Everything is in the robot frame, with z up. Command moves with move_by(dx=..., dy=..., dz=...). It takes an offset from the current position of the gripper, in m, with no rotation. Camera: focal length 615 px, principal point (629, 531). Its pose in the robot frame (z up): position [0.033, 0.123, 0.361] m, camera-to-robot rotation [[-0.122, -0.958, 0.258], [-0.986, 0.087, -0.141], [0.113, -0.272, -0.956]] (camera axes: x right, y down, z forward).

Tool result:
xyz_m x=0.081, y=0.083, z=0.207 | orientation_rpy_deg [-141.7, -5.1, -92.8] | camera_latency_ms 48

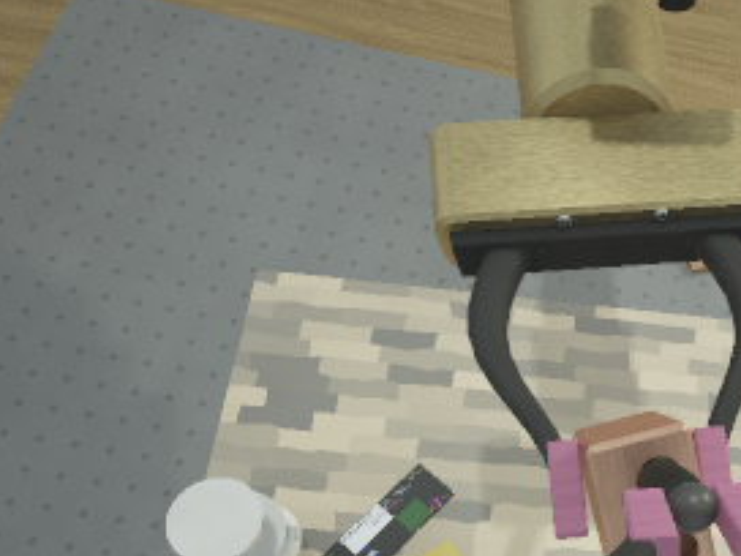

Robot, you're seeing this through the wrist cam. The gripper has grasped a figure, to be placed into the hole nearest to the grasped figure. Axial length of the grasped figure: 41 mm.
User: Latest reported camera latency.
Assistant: 48 ms
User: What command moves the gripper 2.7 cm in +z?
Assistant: move_by(dx=0.000, dy=0.000, dz=0.027)
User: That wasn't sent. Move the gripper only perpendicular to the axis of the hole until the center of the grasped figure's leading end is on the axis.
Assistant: move_by(dx=0.000, dy=0.000, dz=0.000)
